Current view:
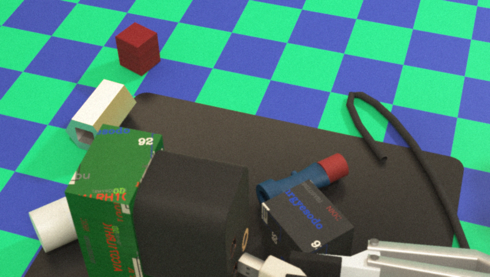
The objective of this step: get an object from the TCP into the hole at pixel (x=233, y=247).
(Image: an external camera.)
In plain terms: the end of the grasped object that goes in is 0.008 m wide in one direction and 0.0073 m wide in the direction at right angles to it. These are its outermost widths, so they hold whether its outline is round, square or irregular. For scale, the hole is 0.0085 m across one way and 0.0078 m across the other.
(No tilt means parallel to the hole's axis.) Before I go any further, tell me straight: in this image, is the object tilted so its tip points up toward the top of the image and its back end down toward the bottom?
Yes
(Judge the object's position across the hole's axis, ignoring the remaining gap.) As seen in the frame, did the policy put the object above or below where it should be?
Below
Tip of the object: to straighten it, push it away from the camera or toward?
Toward
